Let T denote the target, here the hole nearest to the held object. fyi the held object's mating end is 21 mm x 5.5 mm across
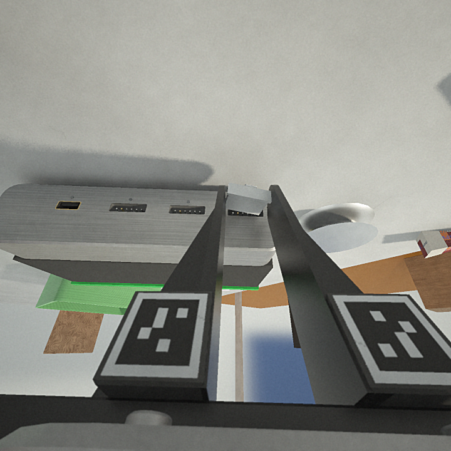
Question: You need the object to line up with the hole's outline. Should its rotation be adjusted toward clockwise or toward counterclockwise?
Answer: It should be adjusted toward counterclockwise.
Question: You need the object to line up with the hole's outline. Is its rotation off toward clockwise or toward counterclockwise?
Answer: It's off toward clockwise.
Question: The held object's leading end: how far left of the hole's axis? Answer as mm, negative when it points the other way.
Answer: 2.6
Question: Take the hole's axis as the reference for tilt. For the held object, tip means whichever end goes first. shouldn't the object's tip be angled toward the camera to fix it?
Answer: yes
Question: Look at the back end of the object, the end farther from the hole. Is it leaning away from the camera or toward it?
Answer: Toward it
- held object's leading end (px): [241, 207]
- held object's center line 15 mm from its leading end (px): [248, 195]
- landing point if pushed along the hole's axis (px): [241, 211]
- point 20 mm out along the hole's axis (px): [250, 190]
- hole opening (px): [245, 211]
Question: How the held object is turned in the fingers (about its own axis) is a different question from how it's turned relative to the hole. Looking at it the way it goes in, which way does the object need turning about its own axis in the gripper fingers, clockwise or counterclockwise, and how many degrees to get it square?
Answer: 8° counterclockwise
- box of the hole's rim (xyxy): [227, 207, 263, 216]
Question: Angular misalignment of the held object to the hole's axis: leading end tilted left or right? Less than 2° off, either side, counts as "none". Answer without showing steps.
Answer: left
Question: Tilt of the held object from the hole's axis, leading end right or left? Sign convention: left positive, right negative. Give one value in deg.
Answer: 8
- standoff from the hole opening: 4.4 mm
